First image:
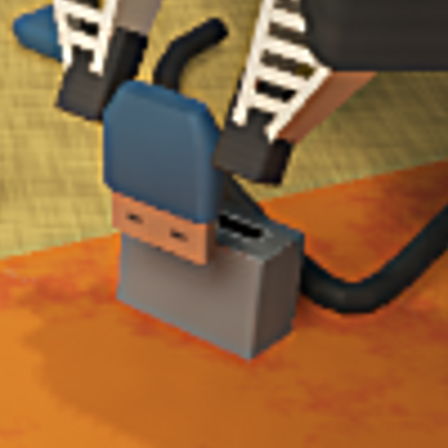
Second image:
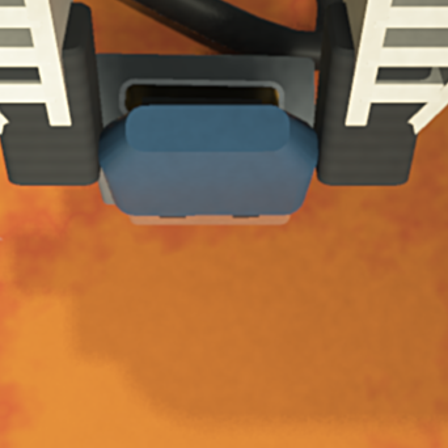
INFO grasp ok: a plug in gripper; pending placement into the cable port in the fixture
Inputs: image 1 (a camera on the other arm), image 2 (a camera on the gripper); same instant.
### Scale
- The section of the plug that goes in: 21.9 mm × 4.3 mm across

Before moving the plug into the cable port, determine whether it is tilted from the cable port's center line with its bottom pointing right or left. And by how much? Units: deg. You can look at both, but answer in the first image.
4° right
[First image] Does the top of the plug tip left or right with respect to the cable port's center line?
left
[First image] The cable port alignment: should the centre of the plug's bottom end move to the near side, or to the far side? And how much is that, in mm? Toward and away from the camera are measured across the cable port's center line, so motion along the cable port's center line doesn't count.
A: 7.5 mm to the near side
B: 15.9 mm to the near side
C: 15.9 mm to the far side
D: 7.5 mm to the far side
C
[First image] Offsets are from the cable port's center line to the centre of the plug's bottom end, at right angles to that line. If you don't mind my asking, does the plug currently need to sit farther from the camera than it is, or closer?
farther
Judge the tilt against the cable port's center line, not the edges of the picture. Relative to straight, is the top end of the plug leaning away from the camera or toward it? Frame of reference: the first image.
It leans 5 degrees toward the camera.
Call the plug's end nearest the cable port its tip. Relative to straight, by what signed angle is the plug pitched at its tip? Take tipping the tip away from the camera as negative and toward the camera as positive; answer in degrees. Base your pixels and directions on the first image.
-5°
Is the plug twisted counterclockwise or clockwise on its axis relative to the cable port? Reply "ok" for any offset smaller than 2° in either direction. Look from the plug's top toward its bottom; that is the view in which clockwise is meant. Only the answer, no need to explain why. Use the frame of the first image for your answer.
ok
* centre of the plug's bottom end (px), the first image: x=162, y=241
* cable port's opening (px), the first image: x=213, y=217
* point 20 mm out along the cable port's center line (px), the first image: x=222, y=123
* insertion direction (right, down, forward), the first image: [-0.02, 0.87, 0.50]
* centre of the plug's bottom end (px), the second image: x=209, y=209
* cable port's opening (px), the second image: x=201, y=99
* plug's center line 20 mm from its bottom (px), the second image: x=208, y=161
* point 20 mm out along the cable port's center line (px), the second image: x=200, y=20
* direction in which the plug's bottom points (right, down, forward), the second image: [0.01, 0.20, 0.98]
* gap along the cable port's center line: 2.4 mm
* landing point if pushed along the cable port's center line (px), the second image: x=209, y=216
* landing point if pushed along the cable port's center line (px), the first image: x=161, y=252
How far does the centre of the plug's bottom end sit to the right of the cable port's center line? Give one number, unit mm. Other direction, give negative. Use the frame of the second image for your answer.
1.0
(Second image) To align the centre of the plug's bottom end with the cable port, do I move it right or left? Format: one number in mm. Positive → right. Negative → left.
-1.0
